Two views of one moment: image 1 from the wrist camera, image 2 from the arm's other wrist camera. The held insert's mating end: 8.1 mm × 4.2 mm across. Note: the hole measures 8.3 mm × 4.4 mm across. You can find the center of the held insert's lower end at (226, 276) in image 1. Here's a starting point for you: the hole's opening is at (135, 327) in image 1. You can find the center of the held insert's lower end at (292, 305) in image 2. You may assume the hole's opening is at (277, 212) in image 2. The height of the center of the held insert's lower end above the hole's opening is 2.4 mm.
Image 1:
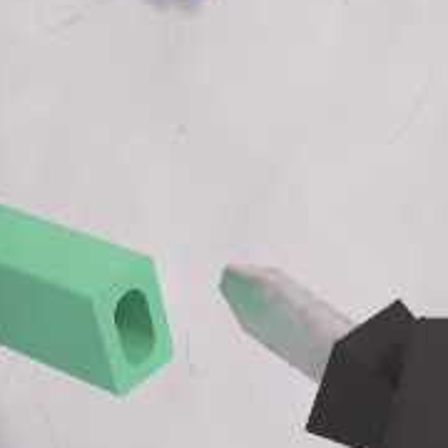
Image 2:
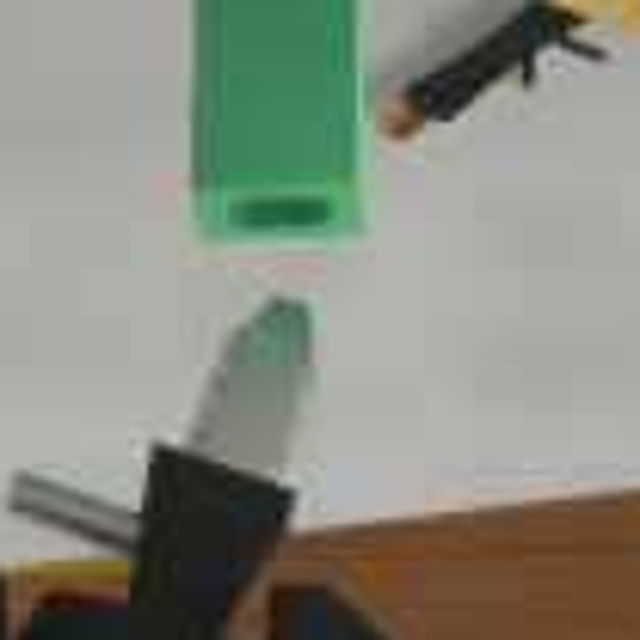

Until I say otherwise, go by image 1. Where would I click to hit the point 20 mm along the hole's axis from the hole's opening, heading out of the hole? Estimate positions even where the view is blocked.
(294, 390)
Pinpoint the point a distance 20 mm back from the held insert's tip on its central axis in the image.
(380, 385)
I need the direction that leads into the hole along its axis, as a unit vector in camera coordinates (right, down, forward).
[-0.79, -0.34, 0.51]
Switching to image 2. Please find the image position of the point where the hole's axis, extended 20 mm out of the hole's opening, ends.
(274, 463)
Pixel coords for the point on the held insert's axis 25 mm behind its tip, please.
(183, 588)
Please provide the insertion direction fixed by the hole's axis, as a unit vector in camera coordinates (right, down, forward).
[0.03, -0.96, 0.28]
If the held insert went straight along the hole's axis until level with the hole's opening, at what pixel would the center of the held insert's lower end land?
(292, 277)
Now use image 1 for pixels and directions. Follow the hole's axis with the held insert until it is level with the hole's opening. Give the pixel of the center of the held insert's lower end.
(208, 270)
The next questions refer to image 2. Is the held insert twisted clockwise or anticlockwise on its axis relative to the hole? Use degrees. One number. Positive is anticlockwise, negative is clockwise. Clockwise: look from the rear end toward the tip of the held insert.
-9
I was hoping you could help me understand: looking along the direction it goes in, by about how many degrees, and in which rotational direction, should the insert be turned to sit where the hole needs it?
9° counterclockwise
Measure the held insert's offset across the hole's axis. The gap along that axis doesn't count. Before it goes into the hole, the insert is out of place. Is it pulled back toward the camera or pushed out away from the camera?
Pushed out
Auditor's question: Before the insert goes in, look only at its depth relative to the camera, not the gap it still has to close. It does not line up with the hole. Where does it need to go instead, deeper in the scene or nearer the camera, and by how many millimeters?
Nearer the camera, 11.0 mm
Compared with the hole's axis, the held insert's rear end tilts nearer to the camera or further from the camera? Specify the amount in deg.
further, 1°
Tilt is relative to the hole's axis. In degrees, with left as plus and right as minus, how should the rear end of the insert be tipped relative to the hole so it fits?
-19°
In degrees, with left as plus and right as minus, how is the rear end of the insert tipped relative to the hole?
+19°
